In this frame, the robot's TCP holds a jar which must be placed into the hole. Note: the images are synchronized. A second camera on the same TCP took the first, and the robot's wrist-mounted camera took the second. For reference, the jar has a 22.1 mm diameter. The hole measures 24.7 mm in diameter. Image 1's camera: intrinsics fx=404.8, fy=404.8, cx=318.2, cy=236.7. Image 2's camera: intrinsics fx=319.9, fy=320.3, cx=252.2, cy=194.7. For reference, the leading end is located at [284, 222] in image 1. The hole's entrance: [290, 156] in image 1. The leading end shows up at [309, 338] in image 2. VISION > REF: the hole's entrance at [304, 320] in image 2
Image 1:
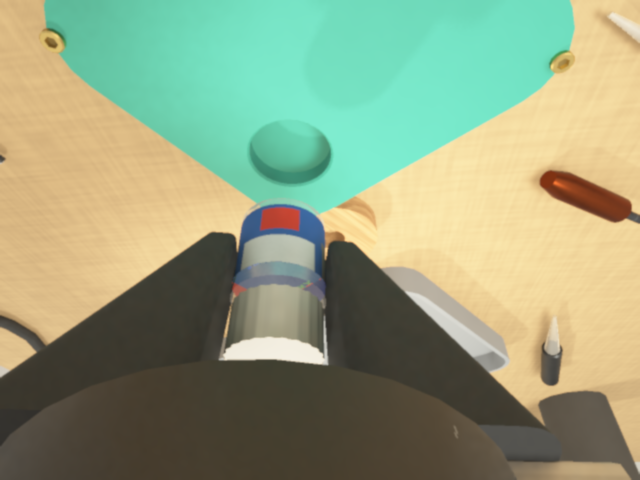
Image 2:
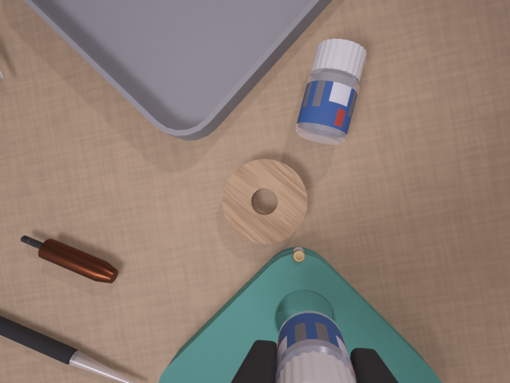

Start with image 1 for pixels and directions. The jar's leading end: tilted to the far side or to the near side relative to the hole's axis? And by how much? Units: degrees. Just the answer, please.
far side, 2°
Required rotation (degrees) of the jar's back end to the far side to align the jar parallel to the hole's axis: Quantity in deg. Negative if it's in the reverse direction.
+2
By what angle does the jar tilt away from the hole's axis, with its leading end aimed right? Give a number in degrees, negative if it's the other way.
0
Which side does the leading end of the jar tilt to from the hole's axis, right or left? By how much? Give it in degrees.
0°
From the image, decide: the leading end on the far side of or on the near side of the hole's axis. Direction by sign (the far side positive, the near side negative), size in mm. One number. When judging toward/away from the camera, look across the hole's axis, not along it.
+3.0
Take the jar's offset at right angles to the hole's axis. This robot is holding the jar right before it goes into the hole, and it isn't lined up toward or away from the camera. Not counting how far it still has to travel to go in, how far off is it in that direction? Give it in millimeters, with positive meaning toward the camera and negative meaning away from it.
-3.0 mm
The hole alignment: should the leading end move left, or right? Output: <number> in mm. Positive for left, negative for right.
-0.5
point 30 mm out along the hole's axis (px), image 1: [285, 233]
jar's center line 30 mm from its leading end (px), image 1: [277, 321]
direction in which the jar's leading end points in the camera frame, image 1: [0.00, -0.76, 0.65]
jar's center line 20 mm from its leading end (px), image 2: [314, 373]
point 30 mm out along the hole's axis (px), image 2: [309, 356]
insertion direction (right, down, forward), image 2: [0.11, -0.01, 0.99]
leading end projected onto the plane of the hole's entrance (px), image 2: [306, 313]
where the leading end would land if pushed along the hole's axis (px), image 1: [288, 163]
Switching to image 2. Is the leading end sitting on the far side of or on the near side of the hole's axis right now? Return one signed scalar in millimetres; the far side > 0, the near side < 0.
-2.9
